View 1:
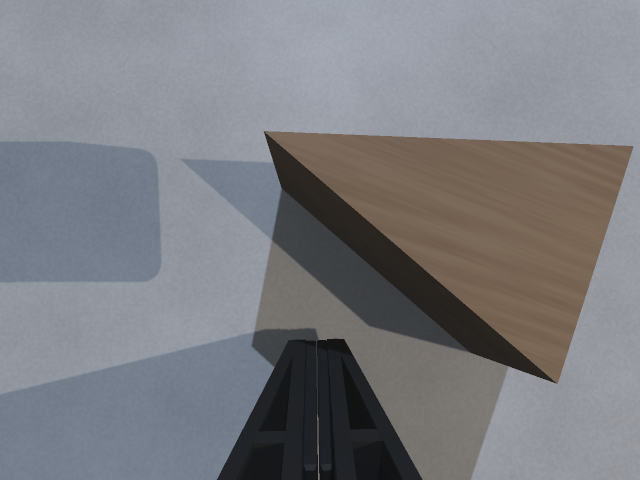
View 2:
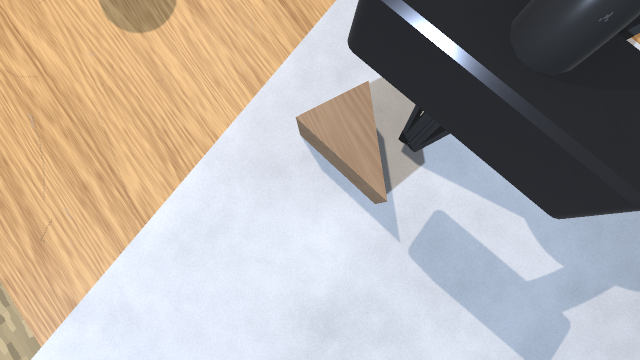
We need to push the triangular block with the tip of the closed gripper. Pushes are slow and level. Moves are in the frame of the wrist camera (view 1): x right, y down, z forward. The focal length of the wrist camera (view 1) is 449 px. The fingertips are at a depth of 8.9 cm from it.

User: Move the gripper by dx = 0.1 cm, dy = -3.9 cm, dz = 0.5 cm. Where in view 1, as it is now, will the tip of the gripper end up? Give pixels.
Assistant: [319, 179]

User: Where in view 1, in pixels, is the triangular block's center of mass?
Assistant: [448, 233]

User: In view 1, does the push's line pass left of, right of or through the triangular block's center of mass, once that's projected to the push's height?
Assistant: Left of it

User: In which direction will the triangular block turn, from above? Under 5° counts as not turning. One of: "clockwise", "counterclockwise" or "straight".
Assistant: clockwise
